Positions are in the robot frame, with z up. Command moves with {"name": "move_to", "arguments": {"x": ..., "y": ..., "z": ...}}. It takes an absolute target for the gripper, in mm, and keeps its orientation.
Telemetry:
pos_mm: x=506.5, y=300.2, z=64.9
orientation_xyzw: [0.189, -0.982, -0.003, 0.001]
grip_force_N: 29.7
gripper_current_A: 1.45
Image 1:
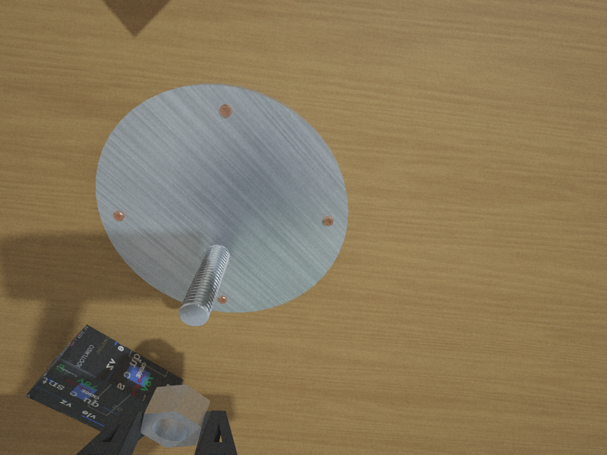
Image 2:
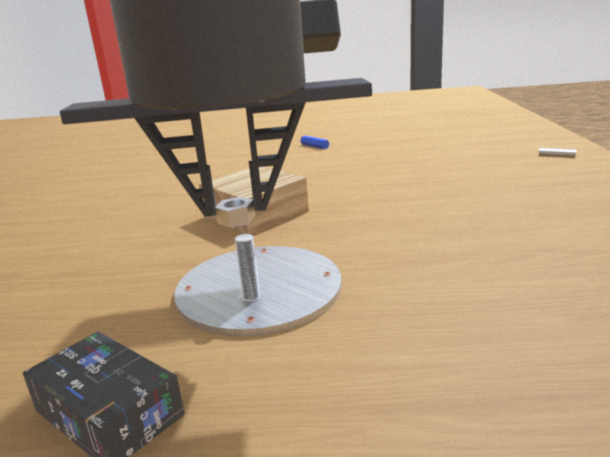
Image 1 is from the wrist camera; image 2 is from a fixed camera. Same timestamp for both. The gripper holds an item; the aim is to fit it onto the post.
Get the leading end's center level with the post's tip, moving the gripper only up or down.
{"name": "move_to", "arguments": {"x": 506.5, "y": 300.2, "z": 47.3}}
